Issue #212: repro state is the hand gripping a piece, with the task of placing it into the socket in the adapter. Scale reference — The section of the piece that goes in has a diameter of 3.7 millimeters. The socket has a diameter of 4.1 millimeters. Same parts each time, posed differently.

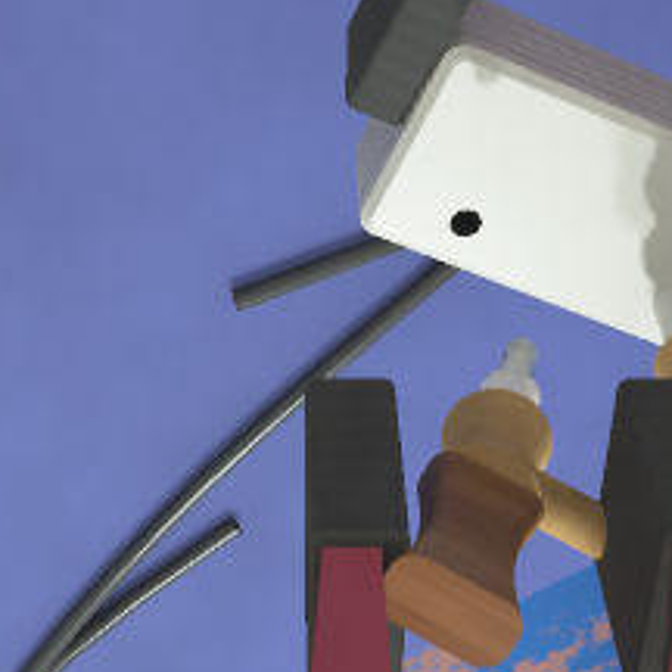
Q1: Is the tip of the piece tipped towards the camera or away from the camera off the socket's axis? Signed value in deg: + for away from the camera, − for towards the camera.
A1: +19

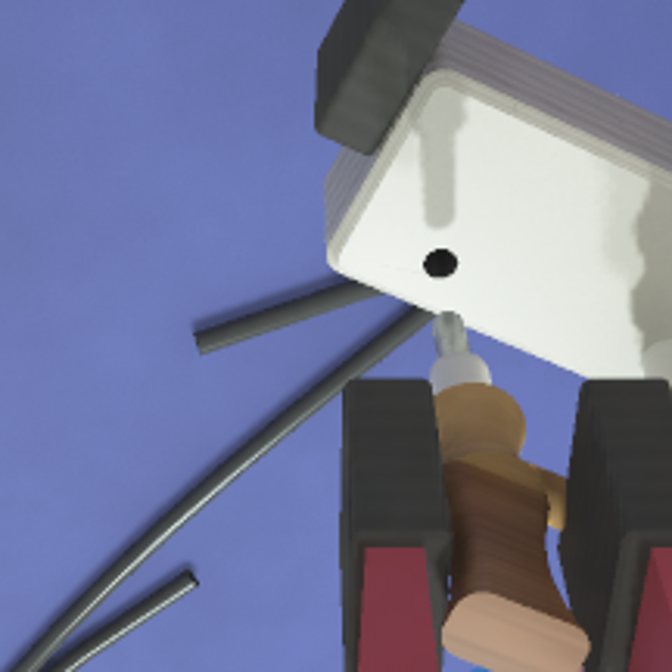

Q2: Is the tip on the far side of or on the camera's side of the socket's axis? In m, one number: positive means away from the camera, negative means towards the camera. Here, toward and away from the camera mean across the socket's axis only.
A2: +0.0015

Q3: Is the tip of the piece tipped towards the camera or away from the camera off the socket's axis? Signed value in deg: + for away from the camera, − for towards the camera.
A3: +10

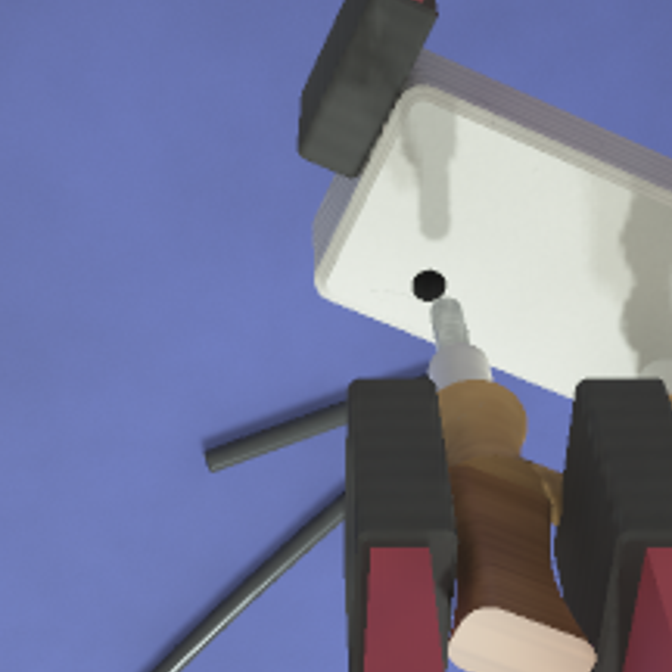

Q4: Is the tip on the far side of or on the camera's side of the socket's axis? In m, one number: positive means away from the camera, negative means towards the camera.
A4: -0.0006

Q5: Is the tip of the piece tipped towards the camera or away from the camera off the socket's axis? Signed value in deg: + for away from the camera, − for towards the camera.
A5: -1

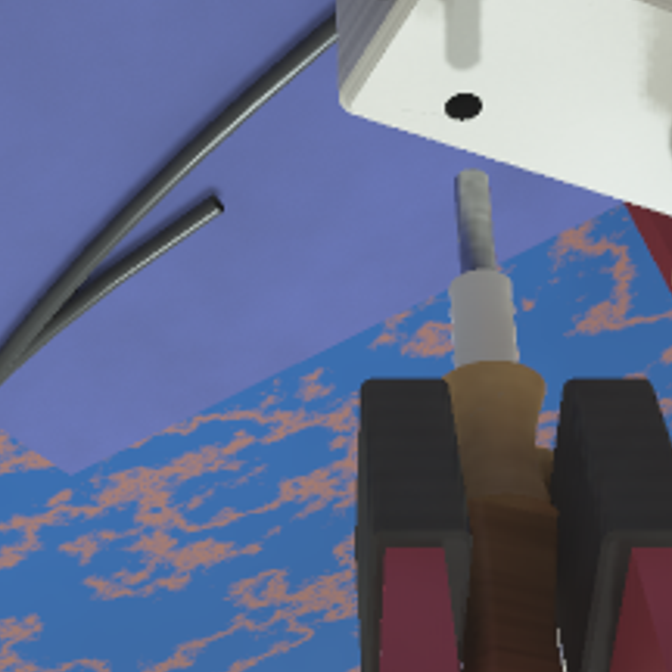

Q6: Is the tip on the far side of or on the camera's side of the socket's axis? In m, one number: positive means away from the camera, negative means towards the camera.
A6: +0.0002

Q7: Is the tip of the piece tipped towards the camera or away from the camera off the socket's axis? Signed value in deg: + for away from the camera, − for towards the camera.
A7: 0

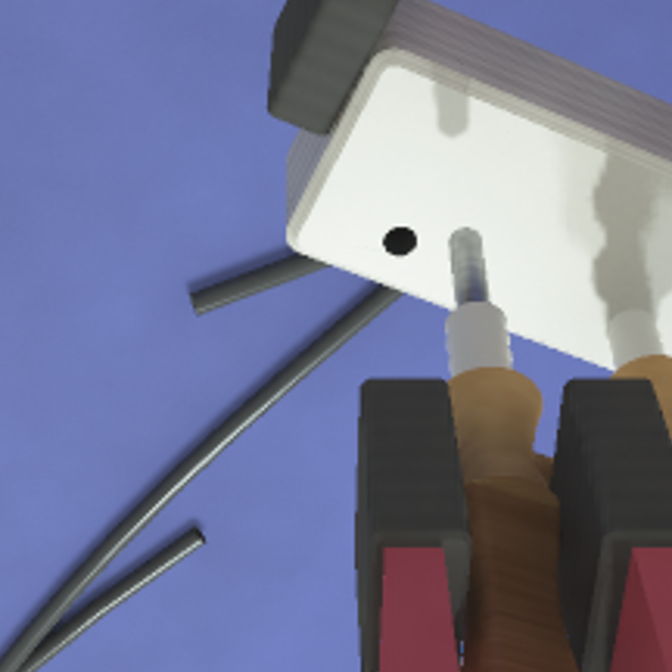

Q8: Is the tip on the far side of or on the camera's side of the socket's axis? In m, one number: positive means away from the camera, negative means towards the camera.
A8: -0.0061

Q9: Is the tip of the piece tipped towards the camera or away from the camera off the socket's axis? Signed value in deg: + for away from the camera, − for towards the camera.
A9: -5

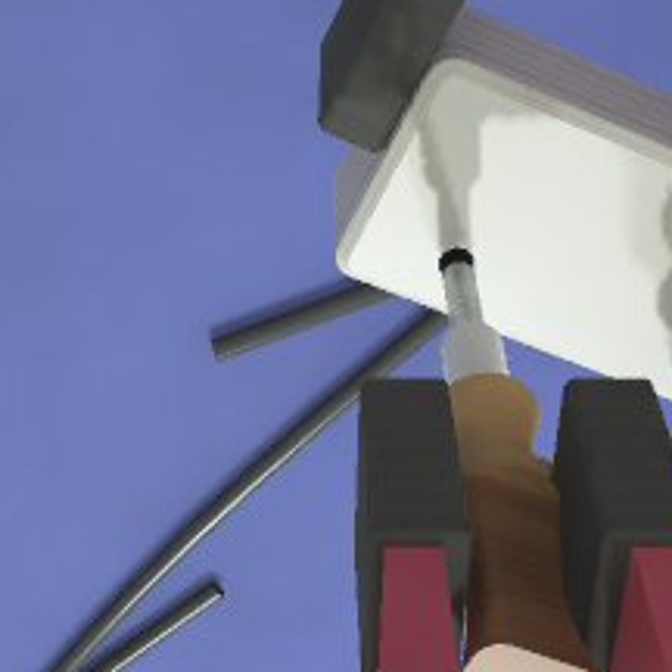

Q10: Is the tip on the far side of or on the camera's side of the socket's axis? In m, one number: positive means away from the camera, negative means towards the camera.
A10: 0.0000

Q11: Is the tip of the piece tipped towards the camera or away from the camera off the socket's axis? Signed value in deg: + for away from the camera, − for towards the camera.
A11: 0

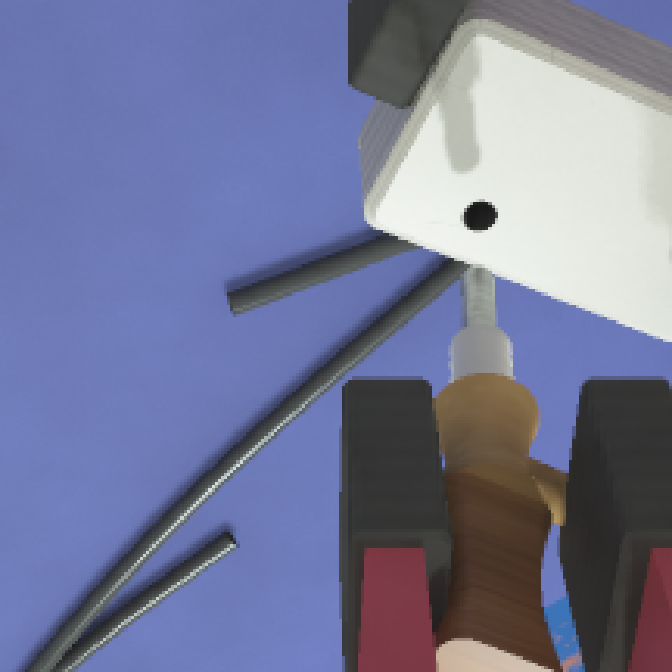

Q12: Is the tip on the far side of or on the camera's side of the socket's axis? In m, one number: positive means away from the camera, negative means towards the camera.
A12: +0.0006

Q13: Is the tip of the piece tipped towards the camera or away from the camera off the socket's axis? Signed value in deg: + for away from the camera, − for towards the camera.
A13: +3
